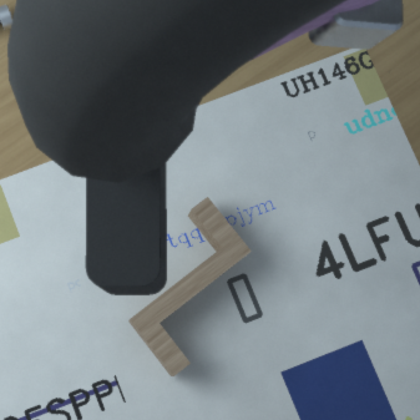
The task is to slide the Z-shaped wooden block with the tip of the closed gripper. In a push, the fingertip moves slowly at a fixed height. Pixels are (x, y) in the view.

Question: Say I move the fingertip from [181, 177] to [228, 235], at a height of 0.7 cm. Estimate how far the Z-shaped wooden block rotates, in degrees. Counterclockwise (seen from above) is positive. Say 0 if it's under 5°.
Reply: -28

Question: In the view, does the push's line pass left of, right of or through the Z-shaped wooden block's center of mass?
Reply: Right of it

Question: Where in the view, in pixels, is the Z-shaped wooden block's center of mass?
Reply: [189, 286]

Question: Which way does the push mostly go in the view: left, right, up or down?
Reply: down
